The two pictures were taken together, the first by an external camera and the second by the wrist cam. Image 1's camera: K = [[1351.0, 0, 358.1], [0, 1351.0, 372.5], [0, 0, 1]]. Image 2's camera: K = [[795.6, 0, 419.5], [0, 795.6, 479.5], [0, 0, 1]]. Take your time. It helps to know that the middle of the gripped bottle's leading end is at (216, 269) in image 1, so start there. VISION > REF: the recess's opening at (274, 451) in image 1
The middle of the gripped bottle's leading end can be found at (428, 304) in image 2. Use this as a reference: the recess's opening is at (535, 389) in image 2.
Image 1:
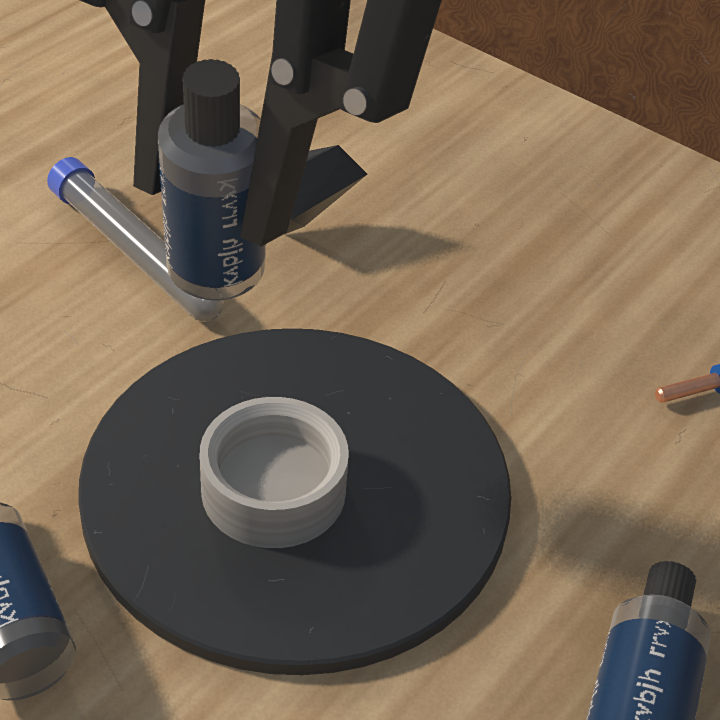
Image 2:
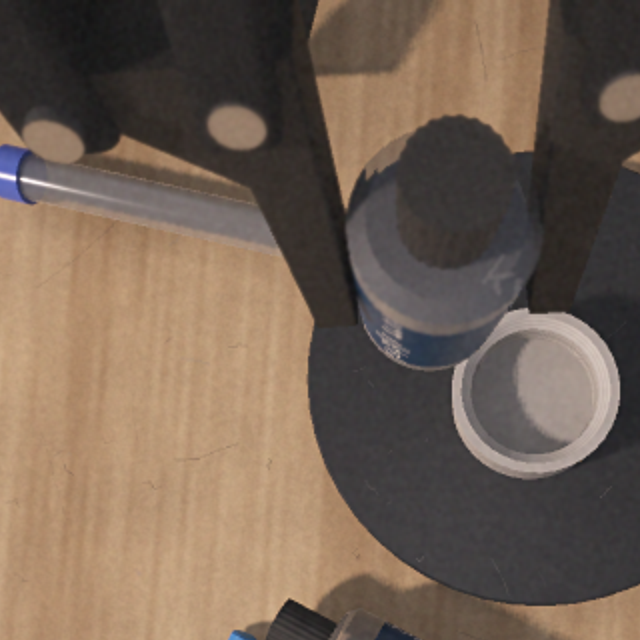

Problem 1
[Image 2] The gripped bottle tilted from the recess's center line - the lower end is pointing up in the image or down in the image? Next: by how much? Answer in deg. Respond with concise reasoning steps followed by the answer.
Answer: Lower end at (428, 304)
50 mm back along its center line: (454, 182)
If it were straight, that would be at (408, 131)
The difference has a component of 50.2 px down in the image
At about 10.9 px/mm, that's 50.2 / 10.9 = 4.6 mm
Its top leans asin(4.6 / 50) = 5° that way, so its lower end points up in the image
Answer: 5° up
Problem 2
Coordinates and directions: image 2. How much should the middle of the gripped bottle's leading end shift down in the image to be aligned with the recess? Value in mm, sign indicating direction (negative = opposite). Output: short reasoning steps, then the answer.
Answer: Lower end at (428, 304), recess at (535, 389)
Gap along the axis ≈ 39.5 mm
Pushed straight in, it lands at (435, 365)
Its miss has a component of 25.3 px up in the image
Scale that way ≈ 4.94 px/mm
Offset = 25.3 / 4.94 = 5.1 mm
Answer: 5.1
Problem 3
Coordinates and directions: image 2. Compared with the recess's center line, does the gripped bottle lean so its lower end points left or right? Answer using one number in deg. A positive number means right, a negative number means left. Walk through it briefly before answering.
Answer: Lower end at (428, 304)
50 mm back along its center line: (454, 182)
If it were straight, that would be at (408, 131)
The difference has a component of 45.8 px right
At about 11.34 px/mm, that's 45.8 / 11.34 = 4.0 mm
Its top leans asin(4.0 / 50) = 5° that way, so its lower end points left
Answer: -5
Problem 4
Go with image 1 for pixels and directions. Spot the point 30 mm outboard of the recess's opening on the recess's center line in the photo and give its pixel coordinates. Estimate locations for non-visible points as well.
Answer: (275, 356)
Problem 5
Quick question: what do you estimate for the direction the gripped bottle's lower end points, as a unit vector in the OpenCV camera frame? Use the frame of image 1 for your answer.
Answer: [-0.07, 0.60, 0.80]
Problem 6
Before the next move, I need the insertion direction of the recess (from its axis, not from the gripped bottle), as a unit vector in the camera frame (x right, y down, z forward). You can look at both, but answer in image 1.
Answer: [-0.05, 0.69, 0.72]
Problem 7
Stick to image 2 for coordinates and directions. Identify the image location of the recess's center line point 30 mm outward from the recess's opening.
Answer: (554, 352)
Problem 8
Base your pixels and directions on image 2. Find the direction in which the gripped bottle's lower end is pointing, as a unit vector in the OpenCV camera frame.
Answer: [-0.04, -0.01, 1.00]
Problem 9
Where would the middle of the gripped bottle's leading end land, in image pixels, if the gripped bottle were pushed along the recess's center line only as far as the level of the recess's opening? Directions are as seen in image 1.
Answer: (219, 397)
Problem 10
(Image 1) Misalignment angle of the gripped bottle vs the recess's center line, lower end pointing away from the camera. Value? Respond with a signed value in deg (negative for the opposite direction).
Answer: 7
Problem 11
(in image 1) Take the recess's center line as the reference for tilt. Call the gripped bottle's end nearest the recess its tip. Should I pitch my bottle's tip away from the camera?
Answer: No.
